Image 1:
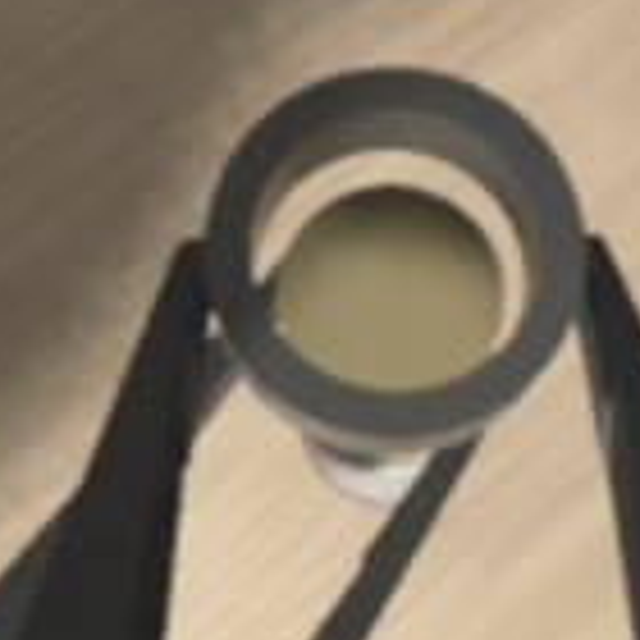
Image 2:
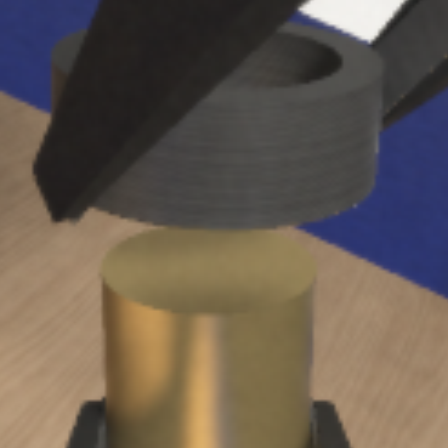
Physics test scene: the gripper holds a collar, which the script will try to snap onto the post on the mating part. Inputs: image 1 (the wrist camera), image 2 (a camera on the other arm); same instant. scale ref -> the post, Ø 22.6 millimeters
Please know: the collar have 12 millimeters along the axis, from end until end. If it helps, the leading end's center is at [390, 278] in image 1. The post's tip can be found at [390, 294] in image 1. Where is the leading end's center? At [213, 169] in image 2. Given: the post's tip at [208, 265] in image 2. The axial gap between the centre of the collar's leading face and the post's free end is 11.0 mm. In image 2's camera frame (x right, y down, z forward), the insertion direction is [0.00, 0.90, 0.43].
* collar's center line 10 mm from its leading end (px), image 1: [394, 252]
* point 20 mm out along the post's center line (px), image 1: [391, 245]
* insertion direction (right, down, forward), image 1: [0.00, 0.33, 0.94]
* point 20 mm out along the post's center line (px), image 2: [209, 82]
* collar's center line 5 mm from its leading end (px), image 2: [215, 122]
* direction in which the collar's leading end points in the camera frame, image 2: [-0.03, 0.91, 0.41]
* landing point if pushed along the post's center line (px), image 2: [212, 269]
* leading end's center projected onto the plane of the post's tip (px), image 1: [389, 303]
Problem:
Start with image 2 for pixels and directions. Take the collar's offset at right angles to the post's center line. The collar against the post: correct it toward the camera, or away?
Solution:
away
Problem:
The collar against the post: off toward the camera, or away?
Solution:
toward the camera
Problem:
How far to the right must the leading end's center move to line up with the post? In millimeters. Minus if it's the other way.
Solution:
-0.4
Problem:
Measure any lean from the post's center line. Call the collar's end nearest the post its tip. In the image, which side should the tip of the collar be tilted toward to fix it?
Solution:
Right
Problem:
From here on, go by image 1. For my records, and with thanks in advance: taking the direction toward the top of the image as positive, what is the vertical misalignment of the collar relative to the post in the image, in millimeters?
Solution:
-0.9 mm
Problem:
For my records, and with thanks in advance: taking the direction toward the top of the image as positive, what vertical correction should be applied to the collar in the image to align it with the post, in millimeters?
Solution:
+0.9 mm
